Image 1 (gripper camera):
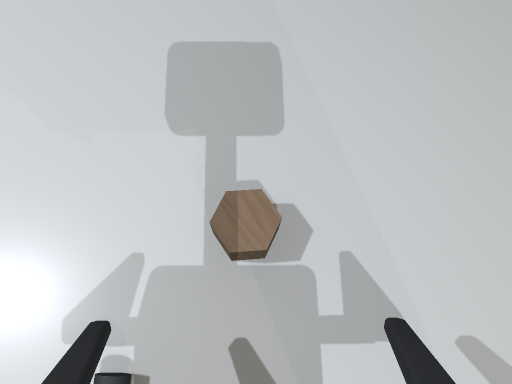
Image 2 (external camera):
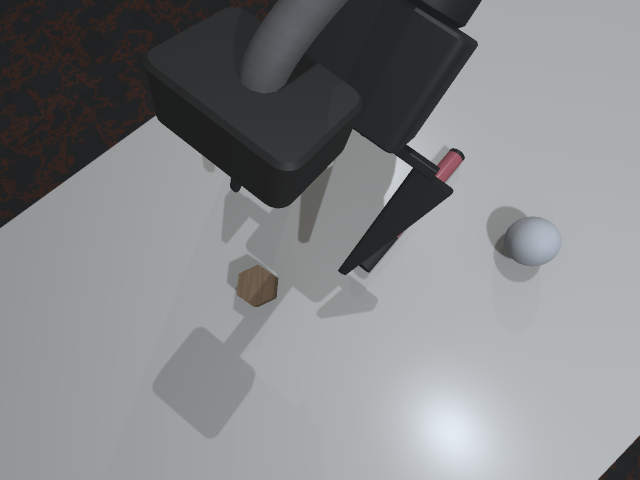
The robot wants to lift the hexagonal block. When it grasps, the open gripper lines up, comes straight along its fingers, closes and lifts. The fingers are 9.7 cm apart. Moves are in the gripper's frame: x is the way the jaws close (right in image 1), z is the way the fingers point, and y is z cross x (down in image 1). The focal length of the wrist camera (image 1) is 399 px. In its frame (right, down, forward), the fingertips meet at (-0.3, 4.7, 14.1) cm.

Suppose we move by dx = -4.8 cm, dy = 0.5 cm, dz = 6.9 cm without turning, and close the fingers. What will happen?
A finger hits the hexagonal block on the way in.
